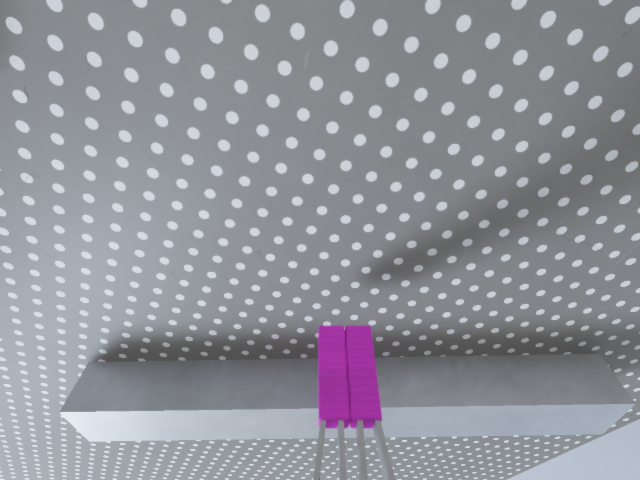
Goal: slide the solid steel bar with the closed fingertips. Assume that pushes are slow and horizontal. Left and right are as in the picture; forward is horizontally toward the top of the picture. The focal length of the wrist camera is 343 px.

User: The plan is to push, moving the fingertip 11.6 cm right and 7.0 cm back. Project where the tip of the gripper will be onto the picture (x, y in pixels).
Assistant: (561, 415)

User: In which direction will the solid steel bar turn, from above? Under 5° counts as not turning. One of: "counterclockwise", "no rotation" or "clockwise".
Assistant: clockwise

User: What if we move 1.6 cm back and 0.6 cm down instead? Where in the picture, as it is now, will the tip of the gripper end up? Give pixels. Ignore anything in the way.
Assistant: (341, 342)
